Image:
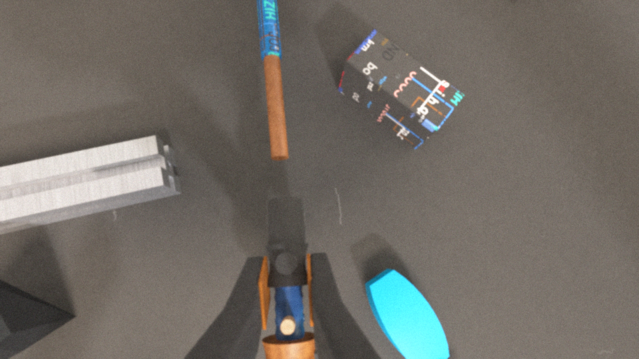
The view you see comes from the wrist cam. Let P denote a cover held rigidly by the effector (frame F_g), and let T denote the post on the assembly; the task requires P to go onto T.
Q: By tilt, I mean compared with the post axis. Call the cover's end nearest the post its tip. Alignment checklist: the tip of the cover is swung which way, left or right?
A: right
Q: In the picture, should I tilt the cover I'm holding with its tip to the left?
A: Yes
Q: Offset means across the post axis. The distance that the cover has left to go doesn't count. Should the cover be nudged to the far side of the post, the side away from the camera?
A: Yes
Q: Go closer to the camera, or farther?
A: Farther.
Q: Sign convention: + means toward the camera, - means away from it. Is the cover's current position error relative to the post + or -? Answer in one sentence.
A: The error is +.
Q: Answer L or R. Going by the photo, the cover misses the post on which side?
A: R
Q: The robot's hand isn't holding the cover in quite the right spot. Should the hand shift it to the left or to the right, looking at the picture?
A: It should shift it to the left.
